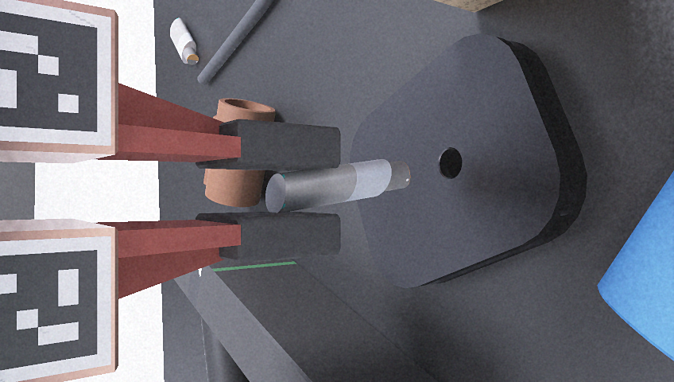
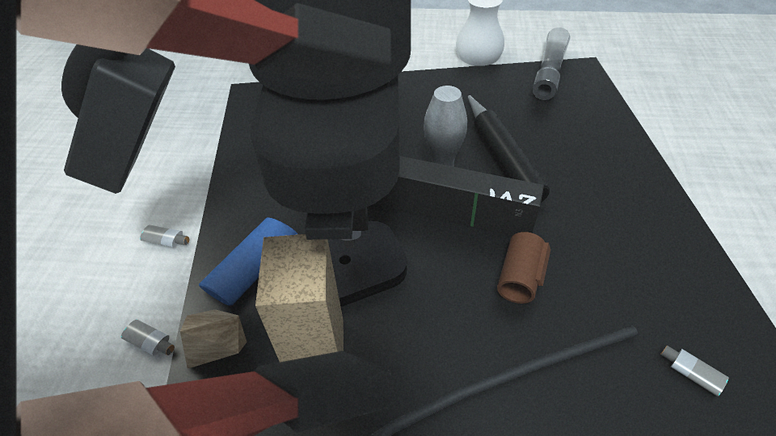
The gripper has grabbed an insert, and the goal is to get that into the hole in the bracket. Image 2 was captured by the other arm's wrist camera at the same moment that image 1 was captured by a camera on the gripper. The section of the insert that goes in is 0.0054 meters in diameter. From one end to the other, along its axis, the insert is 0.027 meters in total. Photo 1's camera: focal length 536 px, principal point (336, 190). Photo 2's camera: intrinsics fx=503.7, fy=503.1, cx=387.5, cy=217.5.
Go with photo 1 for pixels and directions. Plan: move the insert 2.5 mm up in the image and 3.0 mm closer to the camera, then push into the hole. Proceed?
No. Tilt the insert's back end 9° up in the image and 9° closer to the camera, pivoting on its tip. Then make that move, and guide it straight in.
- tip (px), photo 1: (402, 174)
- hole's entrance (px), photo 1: (449, 163)
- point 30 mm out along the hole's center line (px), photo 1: (328, 157)
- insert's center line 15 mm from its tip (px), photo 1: (334, 184)
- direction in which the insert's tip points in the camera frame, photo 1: [0.88, -0.14, 0.45]
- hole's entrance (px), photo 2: (345, 259)
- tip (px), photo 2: (349, 244)
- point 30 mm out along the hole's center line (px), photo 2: (339, 223)
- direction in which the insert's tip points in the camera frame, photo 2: [-0.13, 0.76, 0.64]
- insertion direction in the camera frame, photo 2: [0.03, 0.66, 0.75]
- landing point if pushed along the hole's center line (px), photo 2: (350, 256)
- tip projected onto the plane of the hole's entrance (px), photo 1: (438, 175)
